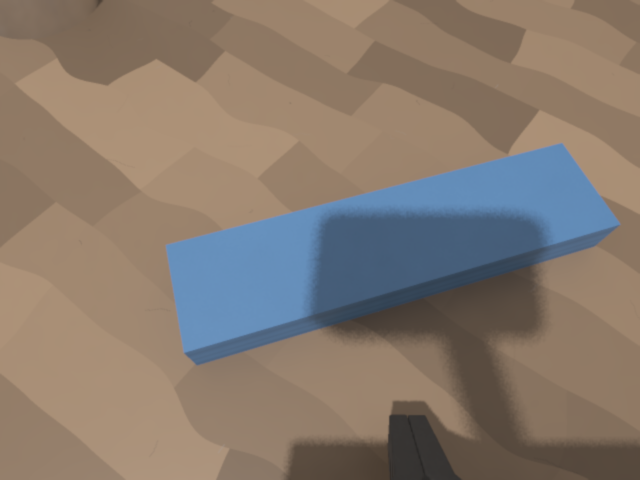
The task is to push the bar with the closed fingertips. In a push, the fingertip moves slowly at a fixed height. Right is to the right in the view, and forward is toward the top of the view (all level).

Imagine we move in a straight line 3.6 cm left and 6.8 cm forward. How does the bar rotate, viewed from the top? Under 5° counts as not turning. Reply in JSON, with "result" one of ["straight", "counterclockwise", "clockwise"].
{"result": "clockwise"}

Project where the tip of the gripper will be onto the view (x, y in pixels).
(282, 216)
